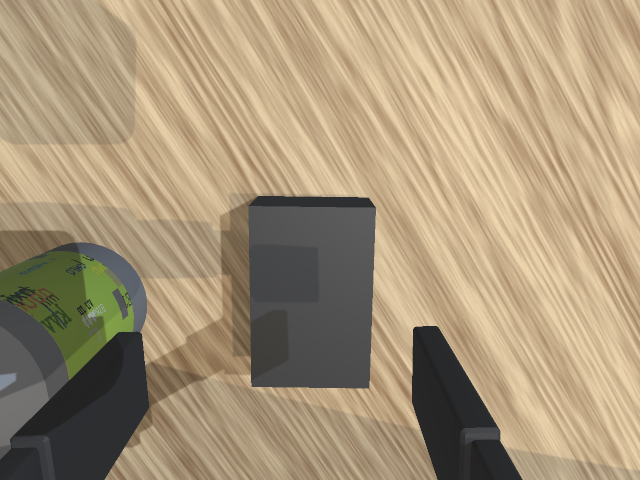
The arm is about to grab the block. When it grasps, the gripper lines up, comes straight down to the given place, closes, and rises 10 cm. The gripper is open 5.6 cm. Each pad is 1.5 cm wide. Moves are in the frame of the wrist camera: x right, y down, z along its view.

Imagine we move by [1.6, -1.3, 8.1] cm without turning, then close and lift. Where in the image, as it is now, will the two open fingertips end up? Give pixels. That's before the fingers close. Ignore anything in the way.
[264, 278] and [416, 275]

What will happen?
A finger hits the block on the way in.
